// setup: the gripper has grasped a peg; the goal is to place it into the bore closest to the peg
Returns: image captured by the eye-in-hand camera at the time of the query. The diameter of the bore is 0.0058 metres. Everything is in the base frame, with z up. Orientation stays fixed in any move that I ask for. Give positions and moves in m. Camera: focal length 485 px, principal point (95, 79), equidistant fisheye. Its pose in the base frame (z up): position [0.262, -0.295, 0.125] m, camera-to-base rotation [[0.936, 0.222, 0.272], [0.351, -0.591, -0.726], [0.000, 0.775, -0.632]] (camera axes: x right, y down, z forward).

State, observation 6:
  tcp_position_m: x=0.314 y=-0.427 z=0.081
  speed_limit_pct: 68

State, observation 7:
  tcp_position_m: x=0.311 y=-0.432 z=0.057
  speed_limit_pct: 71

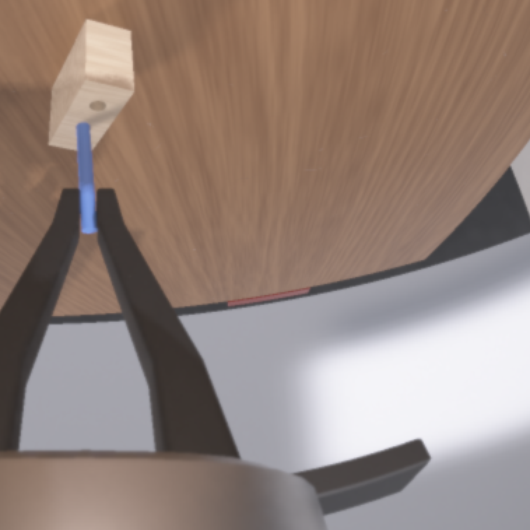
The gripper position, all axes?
x=0.311 y=-0.432 z=0.057

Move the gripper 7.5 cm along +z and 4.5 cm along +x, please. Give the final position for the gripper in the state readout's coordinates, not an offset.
x=0.356 y=-0.432 z=0.132

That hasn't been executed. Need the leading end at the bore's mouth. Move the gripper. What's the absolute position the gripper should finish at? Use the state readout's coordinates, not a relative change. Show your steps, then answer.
Now at x=0.311 y=-0.432 z=0.057
Move by x=0.001 y=-0.001 z=0.000
x: 0.311 + 0.001 = 0.312
y: -0.432 - 0.001 = -0.433
z: 0.057 + 0.000 = 0.057
Final answer: x=0.312 y=-0.433 z=0.057
